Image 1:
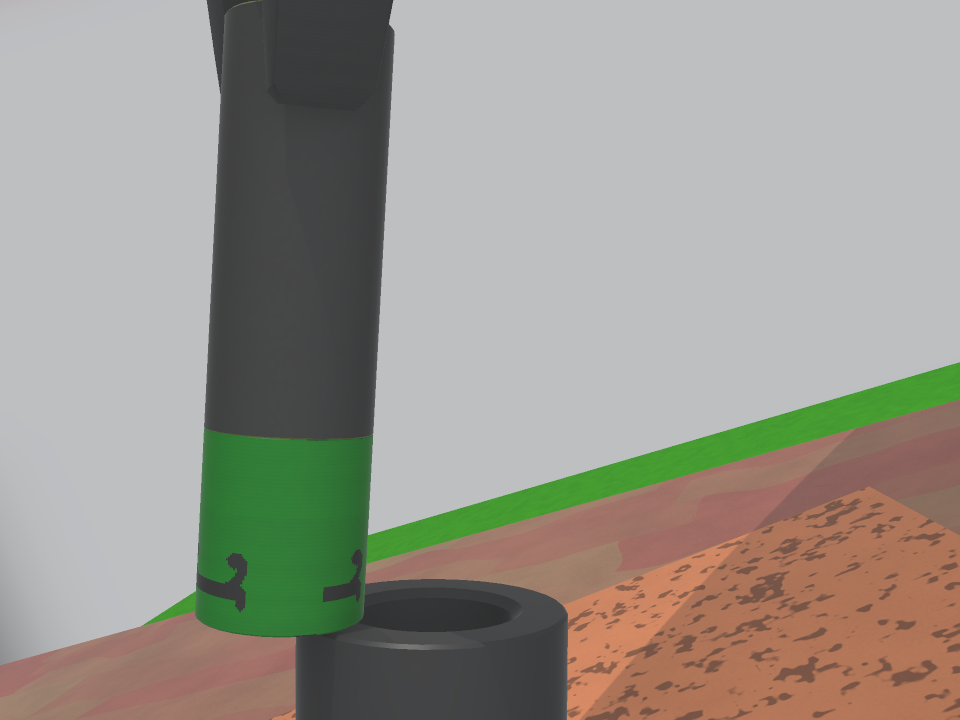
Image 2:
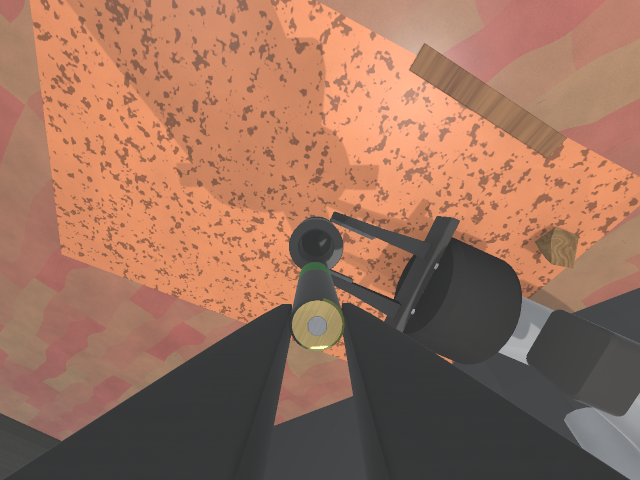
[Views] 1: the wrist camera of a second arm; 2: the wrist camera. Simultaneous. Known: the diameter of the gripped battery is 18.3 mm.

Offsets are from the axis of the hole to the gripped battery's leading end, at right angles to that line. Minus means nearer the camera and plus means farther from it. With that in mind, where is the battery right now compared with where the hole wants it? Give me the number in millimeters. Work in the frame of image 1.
-4.4 mm
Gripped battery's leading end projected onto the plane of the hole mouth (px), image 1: (280, 620)
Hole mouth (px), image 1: (432, 607)
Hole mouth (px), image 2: (316, 246)
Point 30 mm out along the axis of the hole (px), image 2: (315, 257)
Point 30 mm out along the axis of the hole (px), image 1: (434, 349)
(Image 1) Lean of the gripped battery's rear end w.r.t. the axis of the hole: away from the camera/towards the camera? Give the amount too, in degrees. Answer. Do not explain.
1 deg towards
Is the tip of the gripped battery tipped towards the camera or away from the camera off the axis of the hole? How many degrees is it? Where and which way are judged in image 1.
1 deg away
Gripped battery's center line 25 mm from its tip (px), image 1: (291, 389)
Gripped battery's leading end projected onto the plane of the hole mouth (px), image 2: (315, 277)
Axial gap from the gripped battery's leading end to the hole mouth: 0.05 cm
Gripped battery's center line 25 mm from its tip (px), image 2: (315, 289)
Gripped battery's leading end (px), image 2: (315, 277)
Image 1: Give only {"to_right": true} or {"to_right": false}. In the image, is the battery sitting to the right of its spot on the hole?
{"to_right": false}
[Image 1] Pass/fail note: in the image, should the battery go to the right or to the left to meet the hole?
To the right
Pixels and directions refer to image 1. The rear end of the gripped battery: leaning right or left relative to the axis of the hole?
Right
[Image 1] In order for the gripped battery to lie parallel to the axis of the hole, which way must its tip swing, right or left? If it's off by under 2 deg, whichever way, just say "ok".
Right
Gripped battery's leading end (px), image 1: (280, 615)
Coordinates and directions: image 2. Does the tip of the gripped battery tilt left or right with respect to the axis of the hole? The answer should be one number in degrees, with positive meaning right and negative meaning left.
-2
